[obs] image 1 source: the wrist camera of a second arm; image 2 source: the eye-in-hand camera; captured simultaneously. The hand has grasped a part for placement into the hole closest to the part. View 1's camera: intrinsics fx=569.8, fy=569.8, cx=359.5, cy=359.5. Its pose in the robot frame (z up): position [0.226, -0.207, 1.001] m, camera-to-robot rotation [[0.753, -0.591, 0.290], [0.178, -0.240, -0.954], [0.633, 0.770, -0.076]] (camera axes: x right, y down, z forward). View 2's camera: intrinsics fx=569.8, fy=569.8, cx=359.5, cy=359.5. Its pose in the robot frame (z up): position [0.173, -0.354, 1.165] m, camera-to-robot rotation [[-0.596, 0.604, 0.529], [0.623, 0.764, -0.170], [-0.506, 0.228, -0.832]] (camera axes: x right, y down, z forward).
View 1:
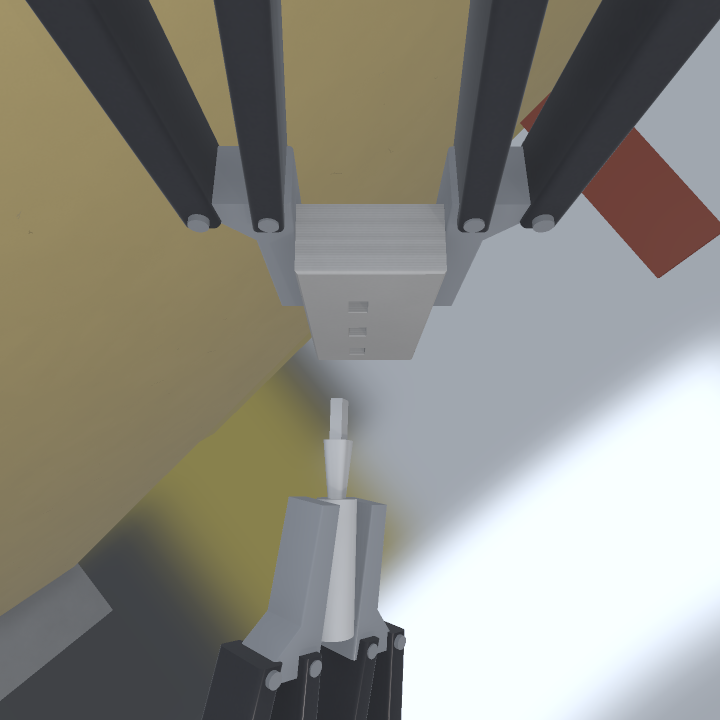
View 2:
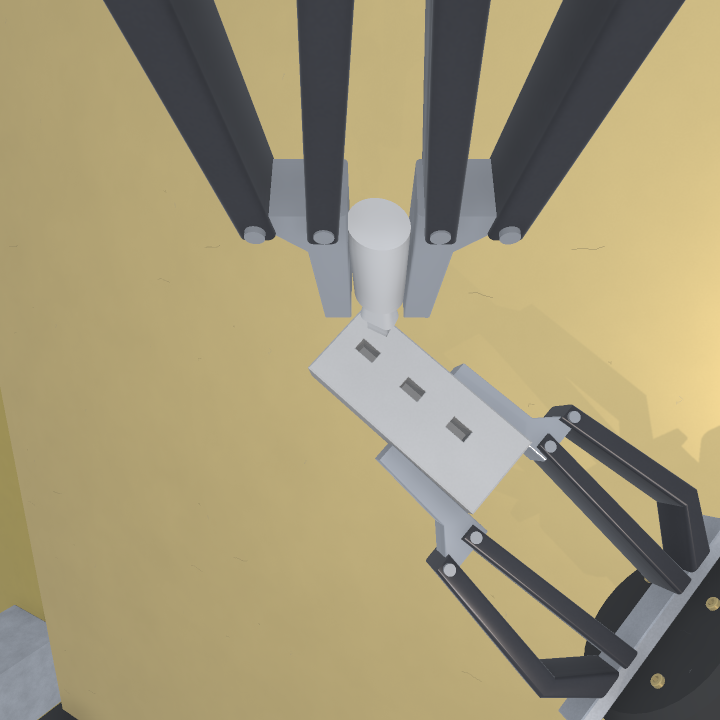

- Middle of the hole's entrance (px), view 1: (357,351)
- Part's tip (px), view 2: (379,328)
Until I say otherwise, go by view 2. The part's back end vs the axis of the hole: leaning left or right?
Left
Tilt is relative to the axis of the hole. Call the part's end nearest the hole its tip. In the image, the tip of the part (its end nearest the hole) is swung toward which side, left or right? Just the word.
right
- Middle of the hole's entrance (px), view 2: (367,350)
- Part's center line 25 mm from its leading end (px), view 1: (337,476)
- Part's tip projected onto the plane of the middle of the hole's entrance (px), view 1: (339,351)
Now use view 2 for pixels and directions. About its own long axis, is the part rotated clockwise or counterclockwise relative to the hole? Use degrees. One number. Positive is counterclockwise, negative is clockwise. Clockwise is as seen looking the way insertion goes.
14
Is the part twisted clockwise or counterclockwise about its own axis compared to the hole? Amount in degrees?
14 degrees counterclockwise
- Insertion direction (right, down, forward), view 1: [0.00, -0.97, 0.24]
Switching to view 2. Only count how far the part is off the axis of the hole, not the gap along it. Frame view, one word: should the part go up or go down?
down
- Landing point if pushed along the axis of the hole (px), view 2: (378,339)
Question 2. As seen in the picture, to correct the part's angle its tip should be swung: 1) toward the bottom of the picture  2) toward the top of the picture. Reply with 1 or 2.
2
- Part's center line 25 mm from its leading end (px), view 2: (379,301)
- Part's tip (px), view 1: (339,399)
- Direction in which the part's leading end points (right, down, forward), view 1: [0.02, -0.98, 0.18]
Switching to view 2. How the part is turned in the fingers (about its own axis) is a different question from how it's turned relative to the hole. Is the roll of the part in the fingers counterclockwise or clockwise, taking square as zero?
Clockwise
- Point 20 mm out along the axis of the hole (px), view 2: (368,337)
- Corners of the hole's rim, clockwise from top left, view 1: (349,348), (364,348), (364,354), (349,354)
